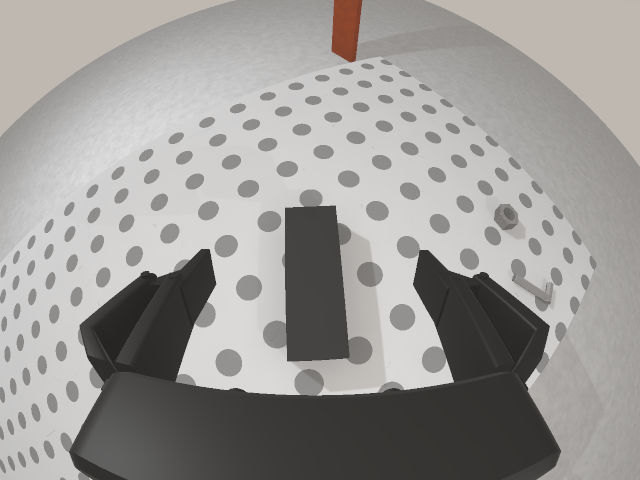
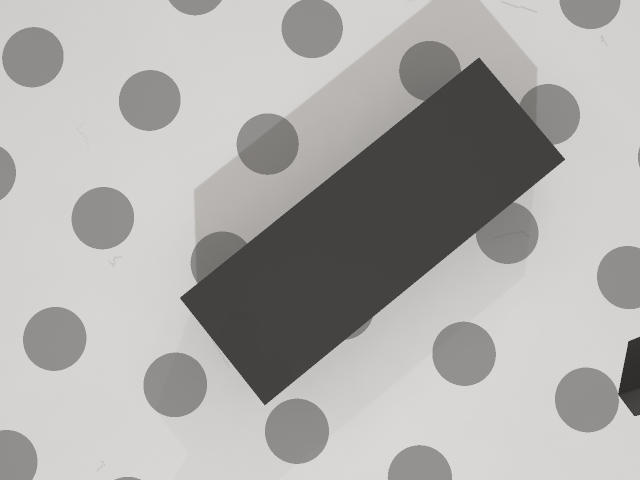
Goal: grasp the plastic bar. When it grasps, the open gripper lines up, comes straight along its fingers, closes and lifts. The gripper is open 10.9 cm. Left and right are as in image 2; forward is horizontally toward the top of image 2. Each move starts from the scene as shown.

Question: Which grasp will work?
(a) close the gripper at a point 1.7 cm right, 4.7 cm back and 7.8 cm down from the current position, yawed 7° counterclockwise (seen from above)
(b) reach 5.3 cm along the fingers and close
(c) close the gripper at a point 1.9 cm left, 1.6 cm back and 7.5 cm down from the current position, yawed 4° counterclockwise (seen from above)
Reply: (c)

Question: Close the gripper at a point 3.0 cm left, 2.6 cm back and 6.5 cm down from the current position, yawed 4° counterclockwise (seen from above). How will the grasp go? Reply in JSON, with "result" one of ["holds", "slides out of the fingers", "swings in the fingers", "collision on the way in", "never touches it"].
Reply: {"result": "holds"}

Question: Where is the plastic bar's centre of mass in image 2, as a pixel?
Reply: (370, 231)
